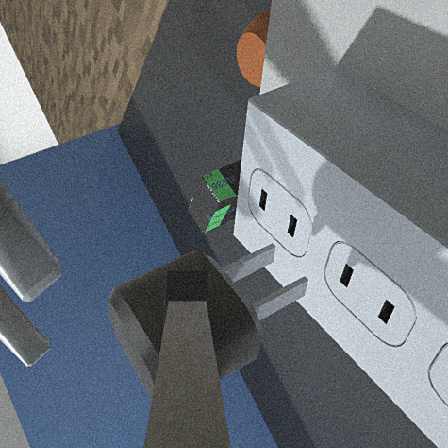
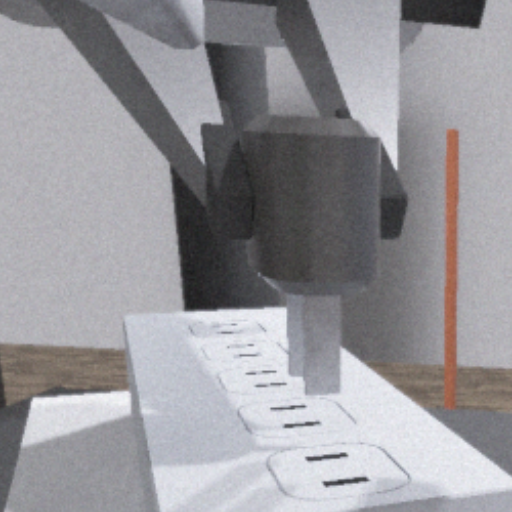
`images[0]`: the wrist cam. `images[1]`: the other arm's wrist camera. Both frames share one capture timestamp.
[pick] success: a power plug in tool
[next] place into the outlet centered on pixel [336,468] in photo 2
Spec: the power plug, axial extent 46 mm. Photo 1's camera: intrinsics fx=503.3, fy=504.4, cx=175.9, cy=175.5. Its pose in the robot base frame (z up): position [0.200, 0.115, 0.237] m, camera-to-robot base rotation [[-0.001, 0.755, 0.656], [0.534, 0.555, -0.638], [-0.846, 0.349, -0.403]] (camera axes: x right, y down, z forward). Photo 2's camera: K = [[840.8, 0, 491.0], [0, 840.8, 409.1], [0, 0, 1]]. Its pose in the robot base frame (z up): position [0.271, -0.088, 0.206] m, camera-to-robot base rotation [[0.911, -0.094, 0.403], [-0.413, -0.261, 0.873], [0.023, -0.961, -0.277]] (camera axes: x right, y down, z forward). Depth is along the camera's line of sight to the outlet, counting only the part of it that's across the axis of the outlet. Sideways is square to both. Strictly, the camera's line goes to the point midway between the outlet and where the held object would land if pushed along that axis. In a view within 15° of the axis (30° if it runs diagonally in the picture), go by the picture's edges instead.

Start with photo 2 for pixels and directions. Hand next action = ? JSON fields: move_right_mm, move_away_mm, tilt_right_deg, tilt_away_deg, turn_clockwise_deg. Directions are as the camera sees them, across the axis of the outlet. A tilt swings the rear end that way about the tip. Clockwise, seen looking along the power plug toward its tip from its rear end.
{"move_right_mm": 3.3, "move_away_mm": -16.6, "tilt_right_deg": -1, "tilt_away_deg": 2, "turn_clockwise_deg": 1}
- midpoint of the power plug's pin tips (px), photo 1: (289, 268)
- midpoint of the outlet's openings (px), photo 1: (277, 212)
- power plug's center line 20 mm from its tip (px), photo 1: (225, 301)
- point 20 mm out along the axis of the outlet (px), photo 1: (221, 240)
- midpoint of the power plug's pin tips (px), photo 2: (314, 384)
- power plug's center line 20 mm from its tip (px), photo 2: (312, 275)
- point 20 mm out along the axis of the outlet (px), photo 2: (332, 352)
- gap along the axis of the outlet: 10.4 mm
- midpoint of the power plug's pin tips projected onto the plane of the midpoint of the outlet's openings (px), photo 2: (315, 439)
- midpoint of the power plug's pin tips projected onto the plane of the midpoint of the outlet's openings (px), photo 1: (318, 251)
